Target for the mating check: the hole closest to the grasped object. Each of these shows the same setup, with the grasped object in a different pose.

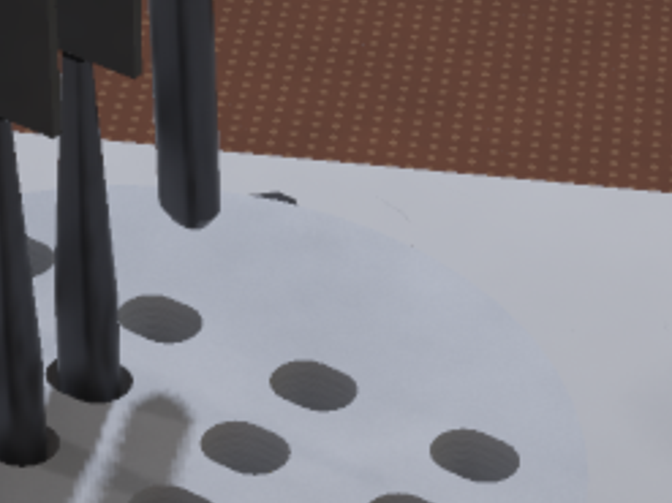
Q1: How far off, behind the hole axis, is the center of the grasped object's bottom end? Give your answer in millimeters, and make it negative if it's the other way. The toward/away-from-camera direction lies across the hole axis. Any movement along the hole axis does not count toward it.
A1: -1.7
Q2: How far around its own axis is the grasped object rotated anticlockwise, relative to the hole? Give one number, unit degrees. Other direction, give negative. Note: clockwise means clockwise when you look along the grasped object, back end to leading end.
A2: -4
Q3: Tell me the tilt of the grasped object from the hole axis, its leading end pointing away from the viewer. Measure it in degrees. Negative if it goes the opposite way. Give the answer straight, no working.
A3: 2
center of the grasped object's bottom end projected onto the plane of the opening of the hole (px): (191, 323)

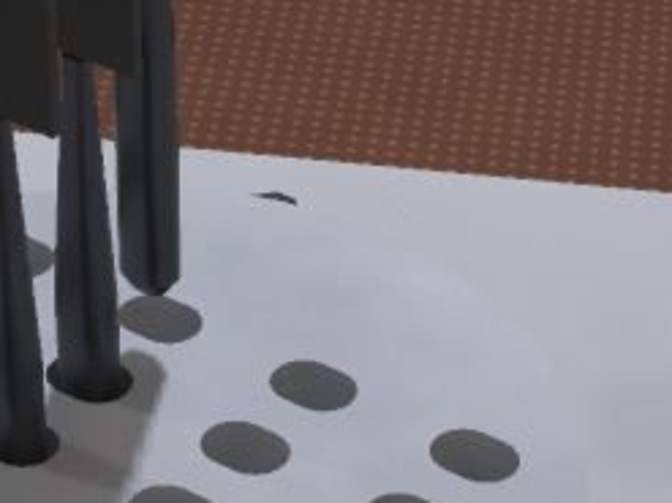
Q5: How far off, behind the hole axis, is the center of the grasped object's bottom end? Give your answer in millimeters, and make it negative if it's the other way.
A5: -3.3
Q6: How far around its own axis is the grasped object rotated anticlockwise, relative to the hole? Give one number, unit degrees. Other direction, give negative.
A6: -1
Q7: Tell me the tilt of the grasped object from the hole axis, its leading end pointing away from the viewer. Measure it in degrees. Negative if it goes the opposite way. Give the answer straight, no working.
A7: 0
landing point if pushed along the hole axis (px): (150, 328)

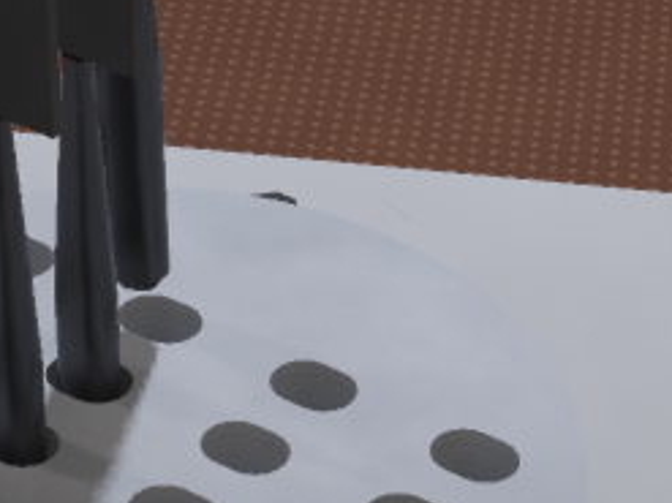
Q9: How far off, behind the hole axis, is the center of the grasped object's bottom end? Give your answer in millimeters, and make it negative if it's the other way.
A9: 1.6
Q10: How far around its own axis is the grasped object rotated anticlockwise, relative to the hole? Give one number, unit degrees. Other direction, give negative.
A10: 22
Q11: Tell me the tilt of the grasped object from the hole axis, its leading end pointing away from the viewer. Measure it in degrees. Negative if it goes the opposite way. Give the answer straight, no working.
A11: 0
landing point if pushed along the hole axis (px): (139, 314)

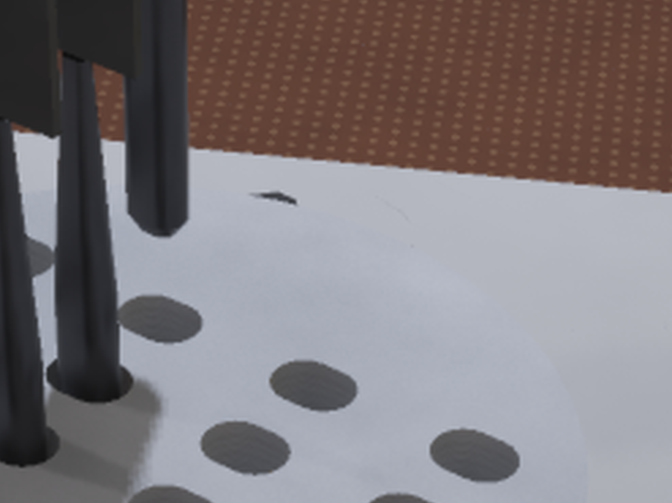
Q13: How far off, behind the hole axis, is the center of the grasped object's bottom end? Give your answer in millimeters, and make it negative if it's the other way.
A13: 0.0
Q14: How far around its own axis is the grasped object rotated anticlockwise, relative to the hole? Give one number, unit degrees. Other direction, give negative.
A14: 0
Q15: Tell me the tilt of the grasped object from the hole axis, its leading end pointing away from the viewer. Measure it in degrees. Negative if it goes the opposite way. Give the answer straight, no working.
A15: 0
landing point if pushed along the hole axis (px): (159, 318)

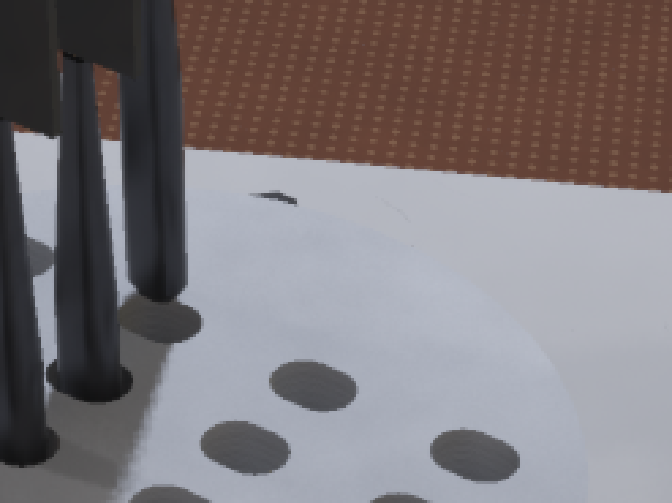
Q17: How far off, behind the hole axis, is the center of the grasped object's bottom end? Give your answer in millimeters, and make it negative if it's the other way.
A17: 9.0
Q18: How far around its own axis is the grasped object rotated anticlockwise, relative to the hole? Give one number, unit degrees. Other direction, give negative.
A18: 1
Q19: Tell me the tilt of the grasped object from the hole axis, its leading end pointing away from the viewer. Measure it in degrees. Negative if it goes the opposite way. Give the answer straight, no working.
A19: 3
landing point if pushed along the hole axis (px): (157, 294)
